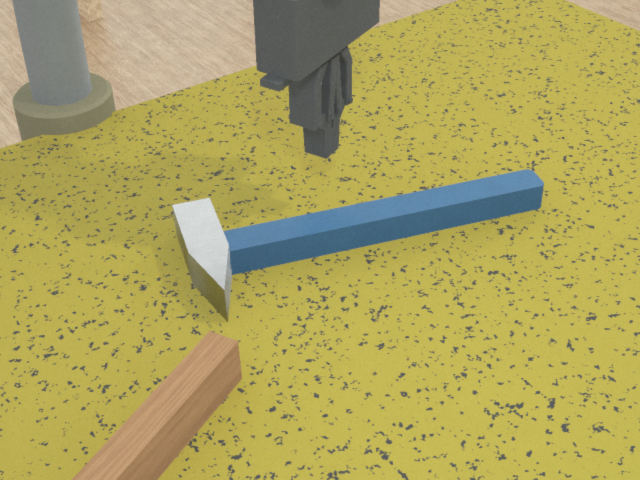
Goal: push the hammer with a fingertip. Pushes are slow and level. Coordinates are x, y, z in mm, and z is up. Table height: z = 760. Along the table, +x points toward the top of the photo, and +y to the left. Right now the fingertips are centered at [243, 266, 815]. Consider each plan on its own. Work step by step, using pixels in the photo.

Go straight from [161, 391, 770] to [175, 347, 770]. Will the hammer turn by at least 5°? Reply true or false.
Center of mass: [229, 246]
Path: [147, 269] to [210, 255]
Looking along the push, its line passes 2 mm right of the center of mass.
That leaves almost no lever to turn it.
Answer: false

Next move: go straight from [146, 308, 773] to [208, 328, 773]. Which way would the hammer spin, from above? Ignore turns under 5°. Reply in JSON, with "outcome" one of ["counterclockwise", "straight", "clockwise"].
Center of mass: [229, 246]
Path: [263, 276] to [240, 225]
Looking along the push, its line passes 14 mm right of the center of mass.
Pushing on the right turns it counterclockwise.
Answer: {"outcome": "counterclockwise"}

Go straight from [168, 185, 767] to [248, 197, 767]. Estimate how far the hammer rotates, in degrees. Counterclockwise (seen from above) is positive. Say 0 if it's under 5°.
Center of mass: [229, 246]
Path: [438, 259] to [412, 197]
Looking along the push, its line passes 145 mm right of the center of mass.
Pushing on the right turns it counterclockwise.
Answer: 17

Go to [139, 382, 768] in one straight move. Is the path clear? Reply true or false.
Path of the gripper's tip: [321, 150] to [156, 291]
Height above the table: 55 mm to 8 mm
After 93 mm, a finger hits the hammer at [224, 234].
Answer: false

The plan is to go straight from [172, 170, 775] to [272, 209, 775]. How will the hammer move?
Center of mass: [229, 246]
Path: [460, 247] to [395, 173]
Looking along the push, its line passes 149 mm right of the center of mass.
Pushing on the right turns it counterclockwise.
Answer: It slides, and turns counterclockwise by about 25° (seen from above).
